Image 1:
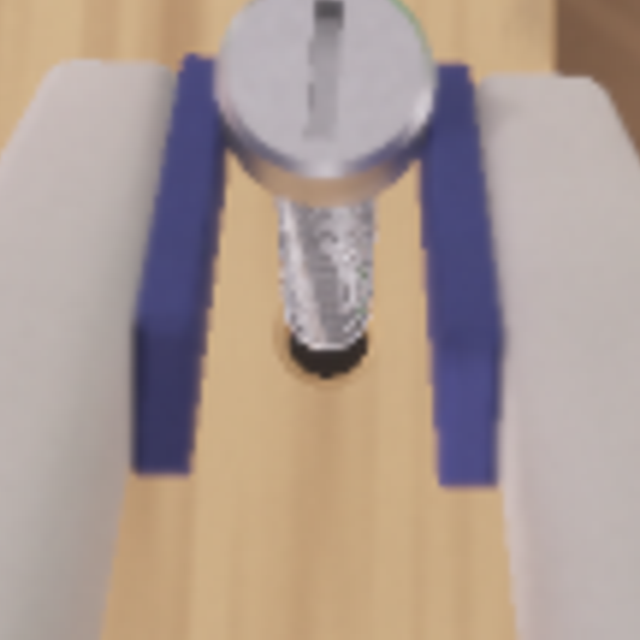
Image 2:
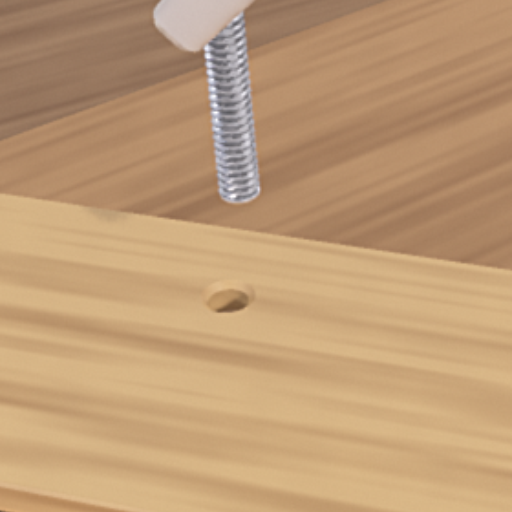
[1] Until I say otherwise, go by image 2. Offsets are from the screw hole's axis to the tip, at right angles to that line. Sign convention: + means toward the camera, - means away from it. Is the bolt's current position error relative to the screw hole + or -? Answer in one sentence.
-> The error is +.
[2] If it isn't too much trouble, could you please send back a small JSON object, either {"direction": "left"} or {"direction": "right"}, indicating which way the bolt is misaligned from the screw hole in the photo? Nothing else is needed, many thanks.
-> {"direction": "right"}
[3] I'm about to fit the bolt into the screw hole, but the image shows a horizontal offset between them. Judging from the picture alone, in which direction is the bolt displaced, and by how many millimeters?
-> Right, 3 mm.
